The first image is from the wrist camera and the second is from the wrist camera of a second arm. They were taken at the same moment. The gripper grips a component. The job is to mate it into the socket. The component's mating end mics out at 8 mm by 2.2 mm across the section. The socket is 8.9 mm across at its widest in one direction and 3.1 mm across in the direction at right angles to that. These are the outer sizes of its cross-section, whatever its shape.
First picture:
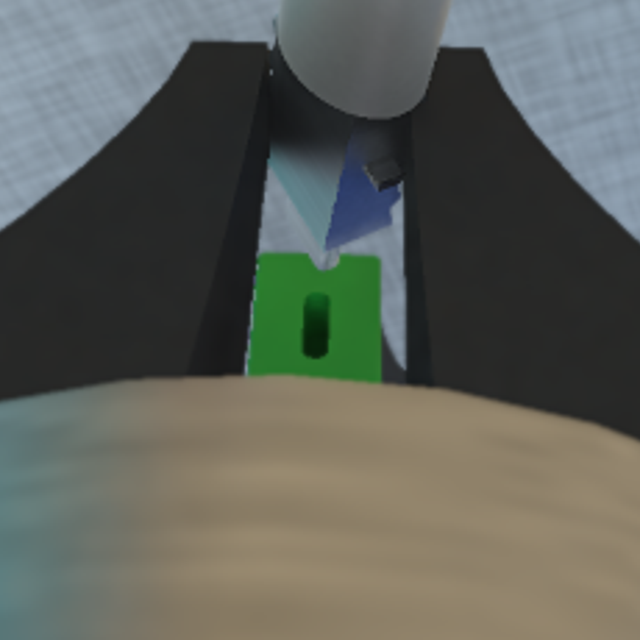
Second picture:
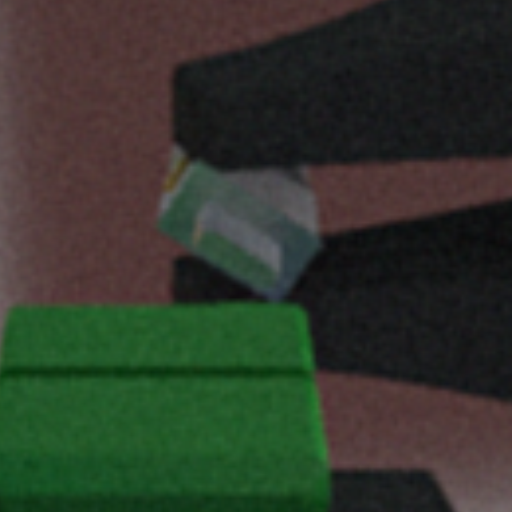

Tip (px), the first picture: (310, 238)
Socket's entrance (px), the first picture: (316, 324)
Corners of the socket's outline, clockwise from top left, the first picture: (304, 292), (331, 293), (328, 358), (300, 357)
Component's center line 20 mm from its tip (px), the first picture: (338, 111)
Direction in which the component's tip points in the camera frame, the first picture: [-0.14, 0.65, 0.75]
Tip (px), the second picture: (237, 260)
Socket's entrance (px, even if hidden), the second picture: (155, 399)
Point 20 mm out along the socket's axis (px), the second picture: (157, 289)
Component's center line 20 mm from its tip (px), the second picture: (239, 206)
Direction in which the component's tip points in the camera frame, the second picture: [-0.04, 0.41, -0.91]
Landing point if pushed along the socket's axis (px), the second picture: (249, 399)
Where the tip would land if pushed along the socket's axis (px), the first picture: (313, 376)
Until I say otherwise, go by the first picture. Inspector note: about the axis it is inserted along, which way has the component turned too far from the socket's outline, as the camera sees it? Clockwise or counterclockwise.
counterclockwise
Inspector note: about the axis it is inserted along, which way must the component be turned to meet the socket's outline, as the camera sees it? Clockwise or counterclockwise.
clockwise
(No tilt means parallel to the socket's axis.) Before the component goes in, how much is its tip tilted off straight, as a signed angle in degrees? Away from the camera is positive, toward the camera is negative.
+3°
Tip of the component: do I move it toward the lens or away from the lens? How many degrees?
Toward the lens, 3°
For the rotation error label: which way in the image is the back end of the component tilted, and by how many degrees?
Right, 7°
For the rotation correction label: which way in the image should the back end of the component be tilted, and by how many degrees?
Left, 7°
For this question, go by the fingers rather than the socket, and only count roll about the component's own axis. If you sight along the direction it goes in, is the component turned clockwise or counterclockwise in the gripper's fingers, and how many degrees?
Counterclockwise, 31 degrees
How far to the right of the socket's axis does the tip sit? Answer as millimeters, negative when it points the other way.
0
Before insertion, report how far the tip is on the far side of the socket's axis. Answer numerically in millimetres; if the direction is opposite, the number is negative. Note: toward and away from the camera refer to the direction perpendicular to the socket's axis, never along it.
-7
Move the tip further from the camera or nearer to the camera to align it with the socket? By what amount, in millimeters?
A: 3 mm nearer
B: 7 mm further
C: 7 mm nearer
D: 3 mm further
B
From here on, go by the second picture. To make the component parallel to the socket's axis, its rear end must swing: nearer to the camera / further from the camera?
Nearer
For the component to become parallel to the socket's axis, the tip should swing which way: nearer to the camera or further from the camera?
Further
